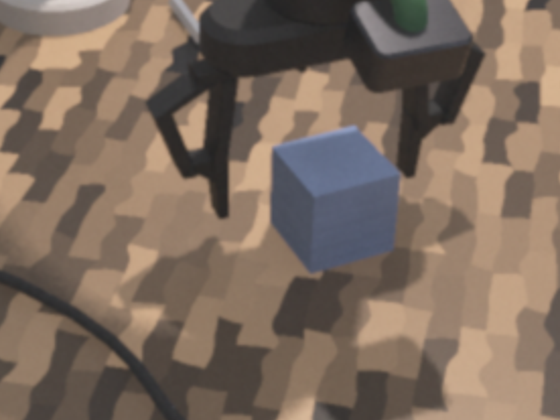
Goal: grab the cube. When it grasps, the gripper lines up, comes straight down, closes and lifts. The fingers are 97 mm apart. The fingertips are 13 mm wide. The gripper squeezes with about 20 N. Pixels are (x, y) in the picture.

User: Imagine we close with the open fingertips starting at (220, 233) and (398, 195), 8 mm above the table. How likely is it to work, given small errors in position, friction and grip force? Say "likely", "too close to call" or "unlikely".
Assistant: likely
